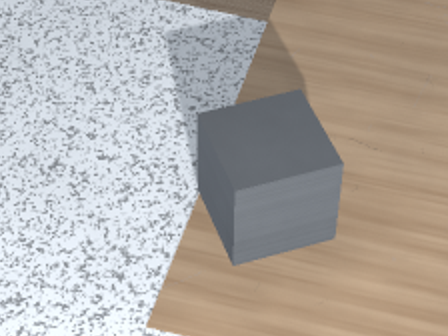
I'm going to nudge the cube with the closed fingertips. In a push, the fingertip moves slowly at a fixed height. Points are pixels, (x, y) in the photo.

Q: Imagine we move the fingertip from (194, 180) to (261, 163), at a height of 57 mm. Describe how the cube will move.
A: It slides, and turns counterclockwise by about 20° (seen from above).
